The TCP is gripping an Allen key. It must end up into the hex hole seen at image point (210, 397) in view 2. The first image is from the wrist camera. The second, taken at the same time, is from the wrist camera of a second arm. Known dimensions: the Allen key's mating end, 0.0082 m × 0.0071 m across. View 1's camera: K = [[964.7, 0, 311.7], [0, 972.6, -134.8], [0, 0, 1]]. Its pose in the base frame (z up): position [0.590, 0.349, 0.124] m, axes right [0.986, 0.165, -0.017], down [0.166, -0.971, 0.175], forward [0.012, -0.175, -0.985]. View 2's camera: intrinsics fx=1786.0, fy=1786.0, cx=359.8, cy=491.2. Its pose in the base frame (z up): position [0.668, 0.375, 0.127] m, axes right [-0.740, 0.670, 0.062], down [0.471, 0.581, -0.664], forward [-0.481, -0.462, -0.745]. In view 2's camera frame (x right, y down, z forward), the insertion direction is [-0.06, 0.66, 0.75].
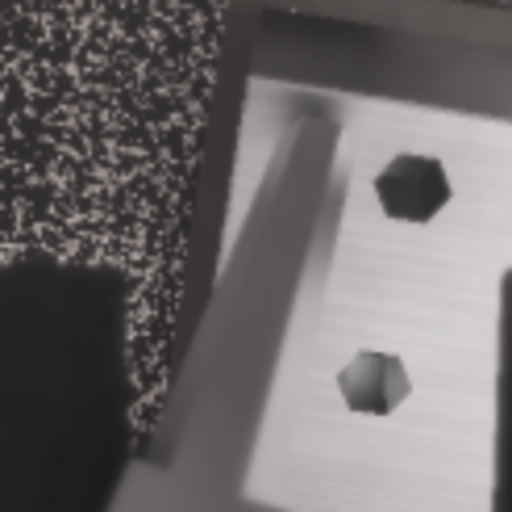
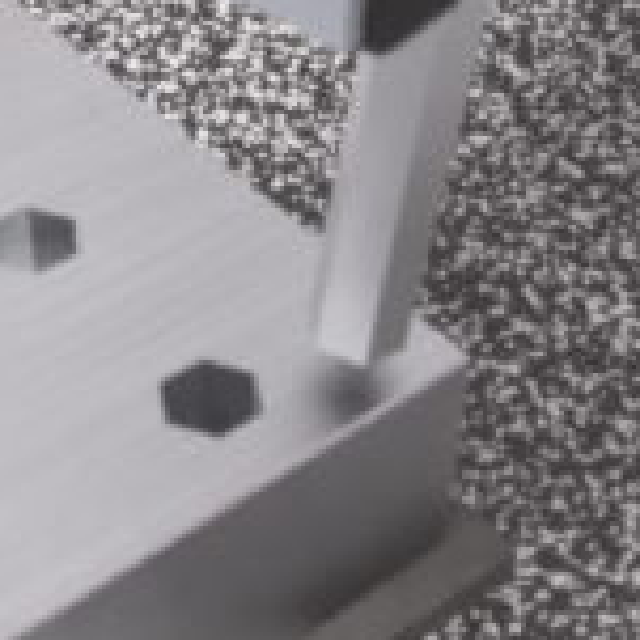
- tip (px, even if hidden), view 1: (316, 149)
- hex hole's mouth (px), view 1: (412, 188)
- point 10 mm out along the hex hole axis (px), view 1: (421, 240)
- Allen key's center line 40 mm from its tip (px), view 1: (230, 417)
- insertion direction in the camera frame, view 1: [0.02, -0.17, 0.98]
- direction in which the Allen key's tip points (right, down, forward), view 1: [0.14, -0.13, 0.98]
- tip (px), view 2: (355, 336)
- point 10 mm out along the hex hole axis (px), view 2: (210, 301)
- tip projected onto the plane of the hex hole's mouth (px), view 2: (352, 363)
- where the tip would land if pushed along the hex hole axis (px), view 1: (316, 136)
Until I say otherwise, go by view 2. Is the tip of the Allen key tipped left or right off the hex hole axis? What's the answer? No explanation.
left
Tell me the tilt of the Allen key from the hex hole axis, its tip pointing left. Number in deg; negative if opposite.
6
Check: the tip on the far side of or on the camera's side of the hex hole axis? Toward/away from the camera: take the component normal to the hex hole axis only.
far side
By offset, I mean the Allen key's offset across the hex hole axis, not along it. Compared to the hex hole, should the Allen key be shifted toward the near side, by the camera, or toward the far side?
Toward the near side, 4.5 mm.
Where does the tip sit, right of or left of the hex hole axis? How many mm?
right, 11.0 mm
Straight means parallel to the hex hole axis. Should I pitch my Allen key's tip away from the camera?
Yes.
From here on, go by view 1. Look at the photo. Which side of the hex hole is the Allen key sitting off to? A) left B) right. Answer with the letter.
A
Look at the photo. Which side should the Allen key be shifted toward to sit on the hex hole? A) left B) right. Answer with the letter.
B
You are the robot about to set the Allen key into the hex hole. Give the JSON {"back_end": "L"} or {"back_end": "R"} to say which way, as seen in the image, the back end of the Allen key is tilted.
{"back_end": "L"}
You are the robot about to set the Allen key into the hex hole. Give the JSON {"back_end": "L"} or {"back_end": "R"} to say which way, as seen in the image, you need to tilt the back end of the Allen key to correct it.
{"back_end": "R"}
